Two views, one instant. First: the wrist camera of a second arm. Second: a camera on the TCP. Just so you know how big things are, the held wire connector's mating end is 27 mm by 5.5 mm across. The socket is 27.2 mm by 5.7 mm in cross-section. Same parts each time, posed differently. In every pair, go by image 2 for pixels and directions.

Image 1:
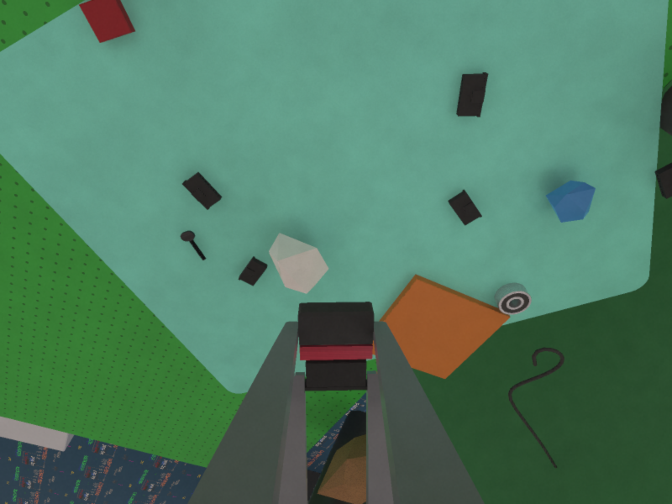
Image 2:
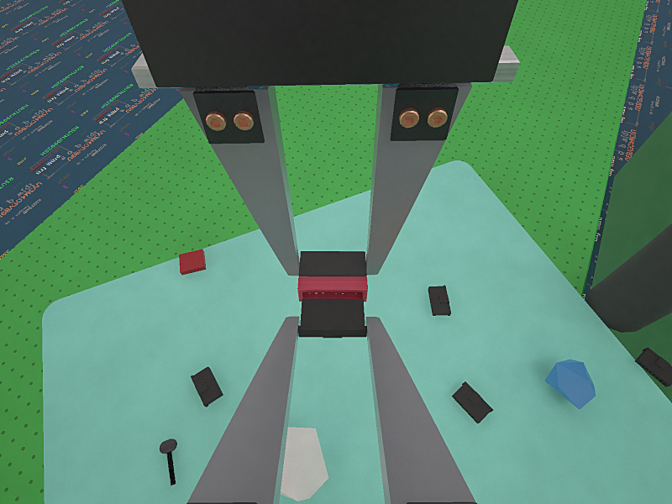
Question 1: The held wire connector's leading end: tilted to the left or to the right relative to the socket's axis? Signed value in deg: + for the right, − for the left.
0.0
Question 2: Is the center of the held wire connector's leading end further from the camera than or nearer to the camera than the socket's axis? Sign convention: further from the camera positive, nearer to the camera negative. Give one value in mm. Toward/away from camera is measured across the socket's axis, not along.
0
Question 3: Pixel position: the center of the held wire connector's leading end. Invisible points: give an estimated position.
(332, 301)
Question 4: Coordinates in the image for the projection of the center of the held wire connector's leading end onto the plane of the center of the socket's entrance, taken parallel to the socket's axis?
(332, 296)
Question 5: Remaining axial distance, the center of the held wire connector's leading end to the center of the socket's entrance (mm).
3 mm

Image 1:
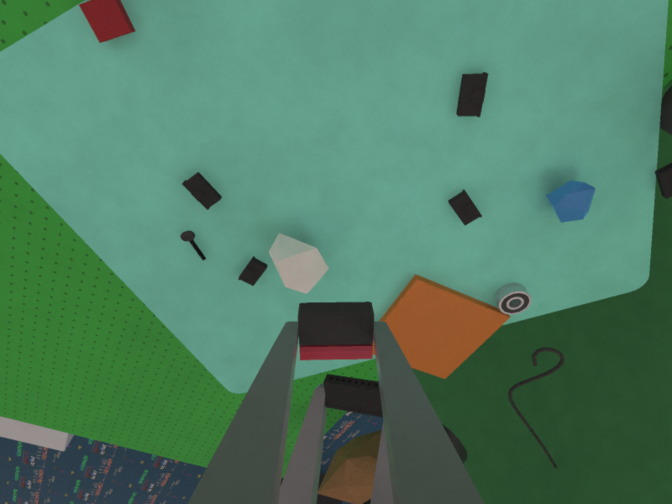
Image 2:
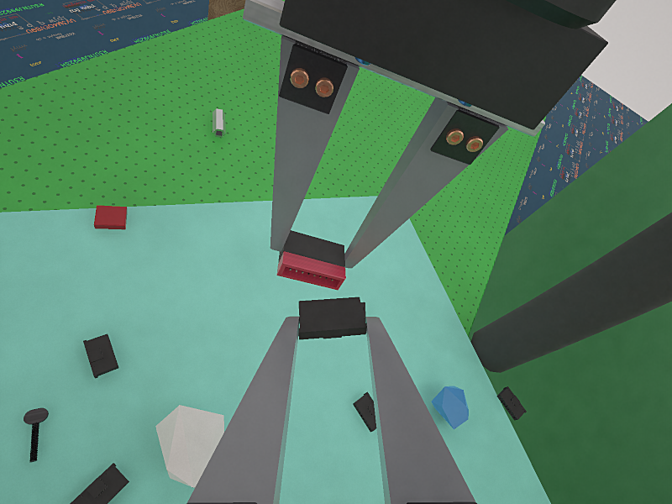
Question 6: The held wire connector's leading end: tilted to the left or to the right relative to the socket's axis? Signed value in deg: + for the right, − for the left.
-5.8
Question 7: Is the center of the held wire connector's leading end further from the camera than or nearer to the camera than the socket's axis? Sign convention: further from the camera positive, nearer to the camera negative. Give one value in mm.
0
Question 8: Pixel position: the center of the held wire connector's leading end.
(329, 302)
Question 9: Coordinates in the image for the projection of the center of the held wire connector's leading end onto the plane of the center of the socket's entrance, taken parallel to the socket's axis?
(328, 277)
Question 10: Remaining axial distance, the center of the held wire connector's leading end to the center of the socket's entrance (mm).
14 mm

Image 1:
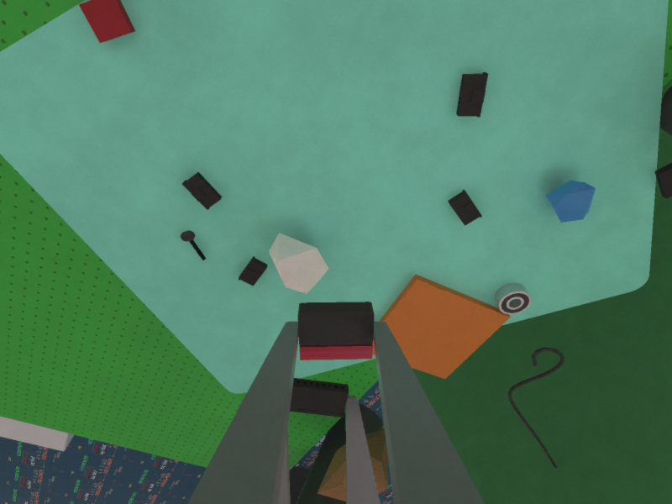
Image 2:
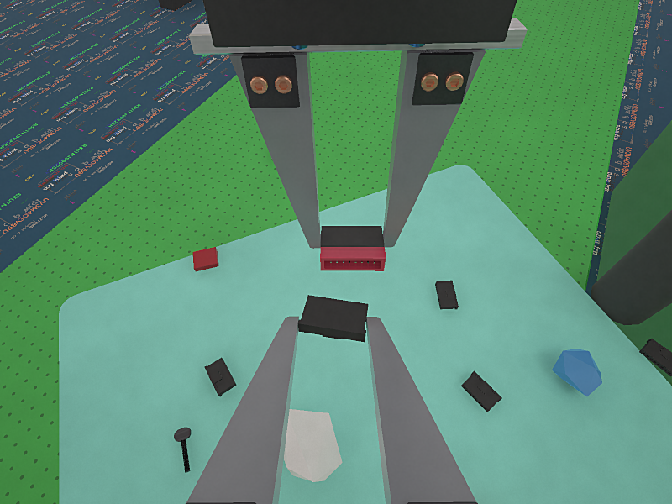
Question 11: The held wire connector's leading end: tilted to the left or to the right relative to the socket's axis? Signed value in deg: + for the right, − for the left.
+10.5
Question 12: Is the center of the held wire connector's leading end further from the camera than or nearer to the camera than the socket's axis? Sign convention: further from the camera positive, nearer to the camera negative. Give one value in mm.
+2
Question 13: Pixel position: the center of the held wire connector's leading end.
(337, 302)
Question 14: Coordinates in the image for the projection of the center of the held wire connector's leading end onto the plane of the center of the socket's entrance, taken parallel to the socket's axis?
(337, 268)
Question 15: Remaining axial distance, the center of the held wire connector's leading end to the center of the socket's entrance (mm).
21 mm
